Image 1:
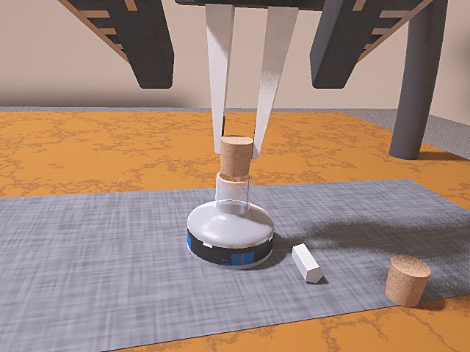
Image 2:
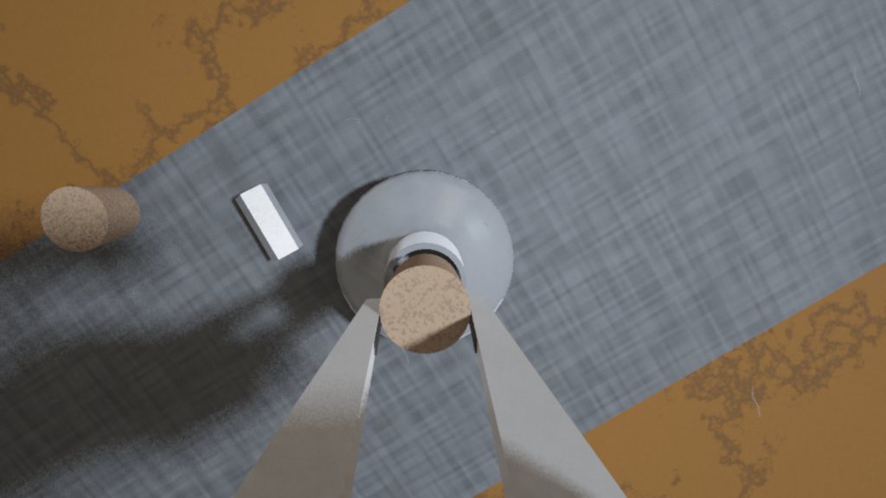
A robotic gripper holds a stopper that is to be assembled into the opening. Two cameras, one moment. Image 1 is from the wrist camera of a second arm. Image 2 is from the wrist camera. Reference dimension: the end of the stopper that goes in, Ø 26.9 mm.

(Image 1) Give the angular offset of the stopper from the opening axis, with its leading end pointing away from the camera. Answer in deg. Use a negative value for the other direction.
0
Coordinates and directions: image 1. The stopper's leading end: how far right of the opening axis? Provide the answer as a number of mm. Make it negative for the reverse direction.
0
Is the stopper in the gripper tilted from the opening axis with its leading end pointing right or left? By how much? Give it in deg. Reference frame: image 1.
0°
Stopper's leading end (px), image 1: (234,171)
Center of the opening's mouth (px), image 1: (234,175)
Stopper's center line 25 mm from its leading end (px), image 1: (236,144)
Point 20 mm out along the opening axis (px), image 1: (235,154)
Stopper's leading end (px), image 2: (425,287)
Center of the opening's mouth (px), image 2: (425,284)
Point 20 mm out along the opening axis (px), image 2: (425,298)
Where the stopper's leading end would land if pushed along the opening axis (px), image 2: (425,284)
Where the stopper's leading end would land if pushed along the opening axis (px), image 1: (234,175)
